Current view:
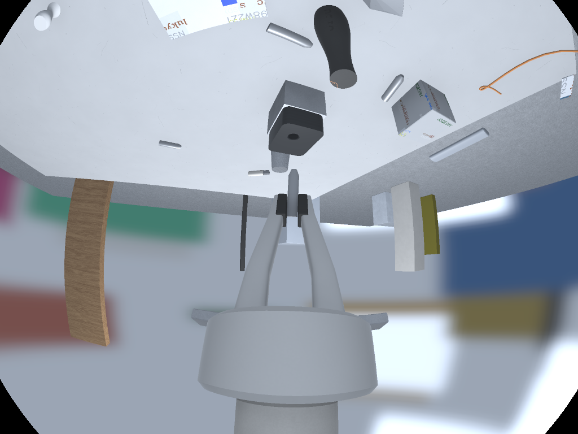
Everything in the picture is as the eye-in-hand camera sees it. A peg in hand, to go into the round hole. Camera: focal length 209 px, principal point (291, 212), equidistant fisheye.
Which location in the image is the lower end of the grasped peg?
(294, 169)
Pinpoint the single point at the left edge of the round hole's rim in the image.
(287, 136)
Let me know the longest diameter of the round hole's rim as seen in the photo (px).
11 px
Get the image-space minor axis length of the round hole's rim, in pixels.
6 px
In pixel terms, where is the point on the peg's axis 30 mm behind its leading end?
(292, 205)
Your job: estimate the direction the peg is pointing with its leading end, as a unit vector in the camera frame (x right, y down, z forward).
[0.05, -1.00, 0.06]
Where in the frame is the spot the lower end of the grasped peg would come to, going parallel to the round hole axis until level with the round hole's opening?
(294, 127)
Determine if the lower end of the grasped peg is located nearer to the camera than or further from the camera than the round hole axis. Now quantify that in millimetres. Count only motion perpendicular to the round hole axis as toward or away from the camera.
Nearer, 16.5 mm
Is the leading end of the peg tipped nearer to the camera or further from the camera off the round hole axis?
Nearer
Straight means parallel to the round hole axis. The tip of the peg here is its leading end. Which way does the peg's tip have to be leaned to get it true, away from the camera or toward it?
Away
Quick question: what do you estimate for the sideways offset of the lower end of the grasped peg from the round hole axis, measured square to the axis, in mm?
16.5 mm
